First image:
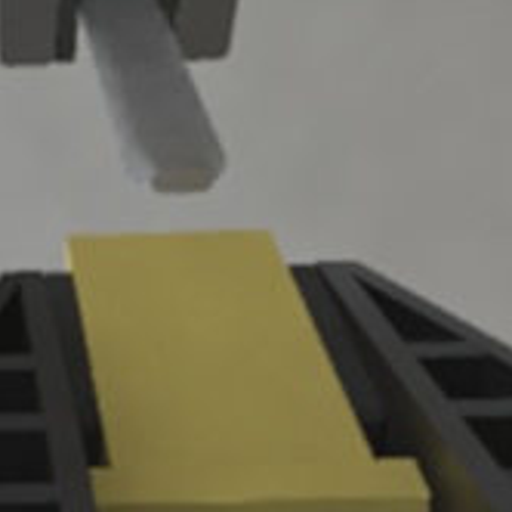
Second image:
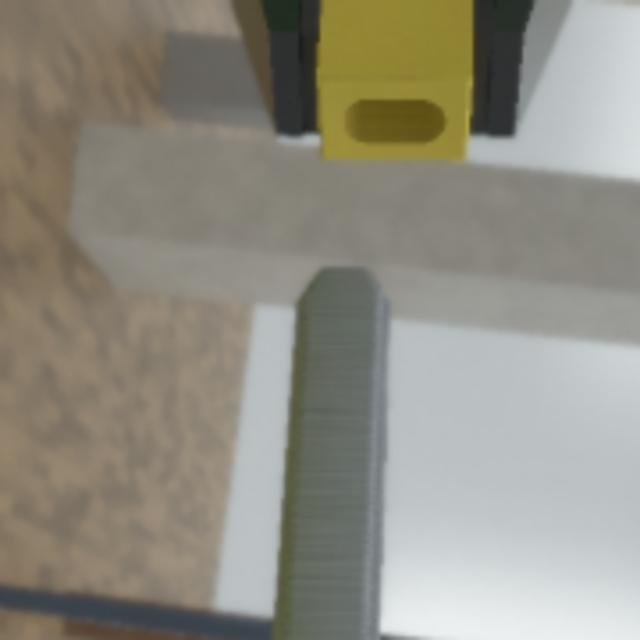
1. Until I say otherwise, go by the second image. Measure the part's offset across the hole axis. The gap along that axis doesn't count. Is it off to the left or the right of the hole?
left
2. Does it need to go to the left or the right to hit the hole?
right
